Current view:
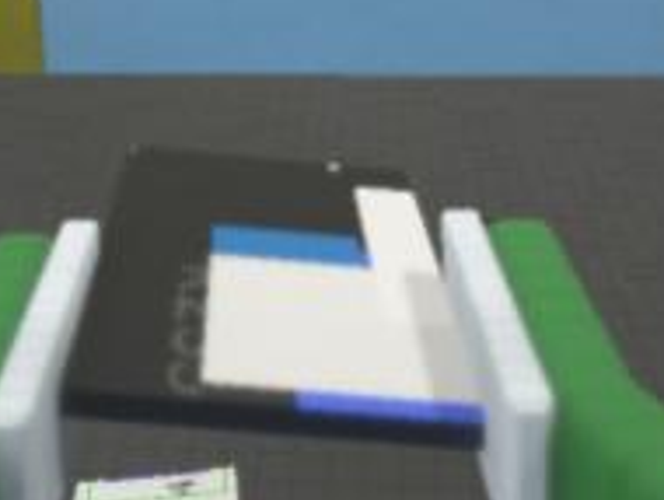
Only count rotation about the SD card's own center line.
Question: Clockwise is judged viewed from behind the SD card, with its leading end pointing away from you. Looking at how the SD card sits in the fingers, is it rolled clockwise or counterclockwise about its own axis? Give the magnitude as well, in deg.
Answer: 8° clockwise
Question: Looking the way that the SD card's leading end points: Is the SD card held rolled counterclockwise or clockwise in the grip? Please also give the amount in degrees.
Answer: 8° clockwise
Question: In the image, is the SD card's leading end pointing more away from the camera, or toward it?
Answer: away
